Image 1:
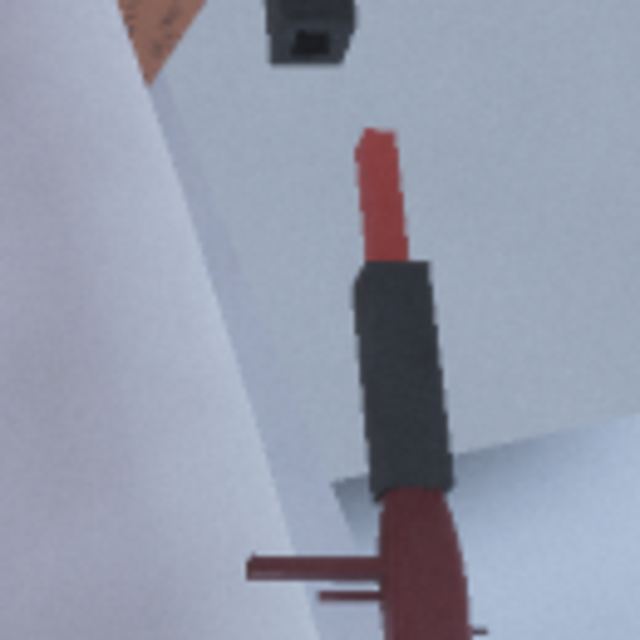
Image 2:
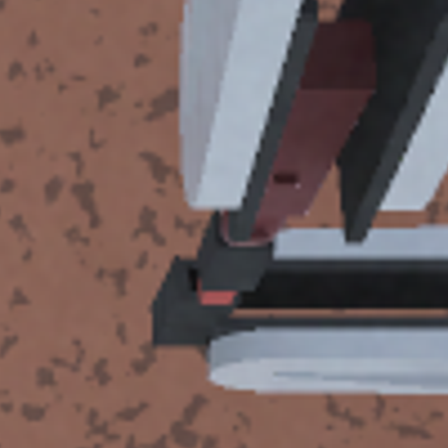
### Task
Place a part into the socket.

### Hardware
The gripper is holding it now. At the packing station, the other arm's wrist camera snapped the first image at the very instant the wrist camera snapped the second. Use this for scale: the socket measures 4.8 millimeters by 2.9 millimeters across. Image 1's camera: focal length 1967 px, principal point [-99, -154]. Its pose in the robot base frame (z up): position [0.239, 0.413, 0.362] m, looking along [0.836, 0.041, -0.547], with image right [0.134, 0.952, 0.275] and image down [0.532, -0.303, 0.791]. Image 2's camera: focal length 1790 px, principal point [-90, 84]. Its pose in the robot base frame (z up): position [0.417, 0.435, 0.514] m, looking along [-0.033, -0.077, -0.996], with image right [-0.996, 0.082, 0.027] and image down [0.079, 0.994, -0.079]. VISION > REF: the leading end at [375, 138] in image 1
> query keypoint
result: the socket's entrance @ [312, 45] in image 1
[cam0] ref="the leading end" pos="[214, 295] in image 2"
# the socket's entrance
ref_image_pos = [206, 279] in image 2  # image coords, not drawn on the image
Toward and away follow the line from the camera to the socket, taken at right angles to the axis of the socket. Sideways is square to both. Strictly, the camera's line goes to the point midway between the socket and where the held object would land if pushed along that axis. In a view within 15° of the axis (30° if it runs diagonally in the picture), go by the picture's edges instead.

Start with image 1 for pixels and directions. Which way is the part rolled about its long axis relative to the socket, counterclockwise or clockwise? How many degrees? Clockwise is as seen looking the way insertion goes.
Unclear from this view: probably between 27° clockwise and 4° counterclockwise. A closer look or another angle would help.
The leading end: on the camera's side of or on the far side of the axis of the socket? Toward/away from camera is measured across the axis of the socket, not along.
far side
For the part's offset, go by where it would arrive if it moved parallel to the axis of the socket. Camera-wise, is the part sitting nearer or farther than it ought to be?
farther
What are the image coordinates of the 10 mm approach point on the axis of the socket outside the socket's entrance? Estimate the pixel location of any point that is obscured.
[324, 167]
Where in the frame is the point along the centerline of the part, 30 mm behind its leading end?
[419, 560]
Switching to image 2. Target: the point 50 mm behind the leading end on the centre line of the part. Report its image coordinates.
[281, 146]
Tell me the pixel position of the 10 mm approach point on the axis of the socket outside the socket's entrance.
[220, 255]
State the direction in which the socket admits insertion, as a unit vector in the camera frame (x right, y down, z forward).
[0.00, 0.37, 0.93]
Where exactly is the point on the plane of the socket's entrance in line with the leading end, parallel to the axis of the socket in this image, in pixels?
[204, 312]
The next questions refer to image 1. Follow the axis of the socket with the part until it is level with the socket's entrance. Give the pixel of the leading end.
[364, 48]
